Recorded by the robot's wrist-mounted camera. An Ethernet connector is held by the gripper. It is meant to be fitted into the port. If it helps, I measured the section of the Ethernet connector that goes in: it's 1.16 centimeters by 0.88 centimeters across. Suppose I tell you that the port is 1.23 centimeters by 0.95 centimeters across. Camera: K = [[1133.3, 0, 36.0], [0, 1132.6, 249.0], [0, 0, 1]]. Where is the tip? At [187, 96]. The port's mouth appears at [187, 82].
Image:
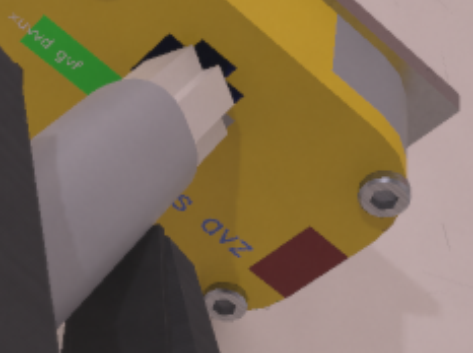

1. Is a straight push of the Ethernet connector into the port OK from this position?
Not yet. Tilt the Ethernet connector's tail end 15 degrees right and 10 degrees away from the camera, pivoting on its tip. Roll it 21 degrees counterclockwise, as seen from its tail end. Move the Ethernet connector 0.6 mm towards the camera. Then slide it straight in.
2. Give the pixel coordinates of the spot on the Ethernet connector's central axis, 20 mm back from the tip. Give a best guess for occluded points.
[121, 156]
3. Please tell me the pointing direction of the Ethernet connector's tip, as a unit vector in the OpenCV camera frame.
[0.46, -0.43, 0.78]
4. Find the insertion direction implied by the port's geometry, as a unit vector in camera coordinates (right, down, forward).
[0.24, -0.65, 0.72]
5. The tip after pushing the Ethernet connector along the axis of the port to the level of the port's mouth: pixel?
[189, 87]
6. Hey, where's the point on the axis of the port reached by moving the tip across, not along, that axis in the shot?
[184, 92]
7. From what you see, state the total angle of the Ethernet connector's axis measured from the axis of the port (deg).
18
